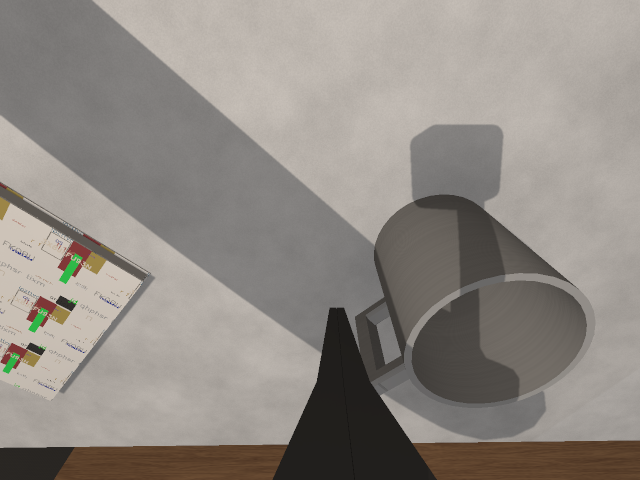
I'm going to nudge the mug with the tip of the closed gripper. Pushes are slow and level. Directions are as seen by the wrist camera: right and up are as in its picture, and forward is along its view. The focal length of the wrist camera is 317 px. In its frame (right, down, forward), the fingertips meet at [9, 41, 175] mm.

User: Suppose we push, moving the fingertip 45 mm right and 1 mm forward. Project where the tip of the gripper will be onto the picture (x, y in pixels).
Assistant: [417, 314]

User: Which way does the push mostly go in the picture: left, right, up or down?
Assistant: right

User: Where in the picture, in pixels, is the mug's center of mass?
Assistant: [445, 287]

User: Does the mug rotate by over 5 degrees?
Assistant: No.
